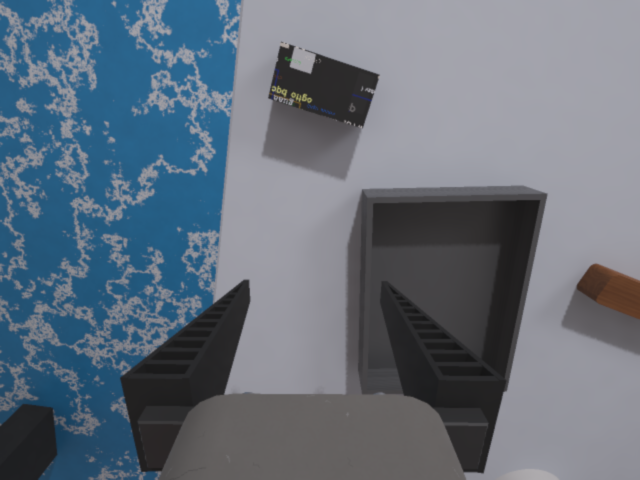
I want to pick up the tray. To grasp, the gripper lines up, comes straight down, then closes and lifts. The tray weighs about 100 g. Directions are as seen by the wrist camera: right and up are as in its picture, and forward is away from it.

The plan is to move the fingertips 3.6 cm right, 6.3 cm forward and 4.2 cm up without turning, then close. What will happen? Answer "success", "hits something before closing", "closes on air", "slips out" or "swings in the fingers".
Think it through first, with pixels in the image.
Open fingertips: (318, 217) and (415, 218)
Their height above the table: 1.7 cm
Way in: clear.
The fingers overlap it by 1.2 cm from their tips.
Width at the pads: 0.4 cm
Once gripped, the pads press on it head-on.
Weight: about 100 g
Center of mass: (435, 292), 8.7 cm horizontally from the middle of where it's gripped
The pads can hold that.
Answer: success

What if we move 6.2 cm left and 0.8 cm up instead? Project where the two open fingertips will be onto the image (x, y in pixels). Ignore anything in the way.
(129, 274) and (261, 275)

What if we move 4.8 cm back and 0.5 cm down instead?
(224, 321) and (402, 323)
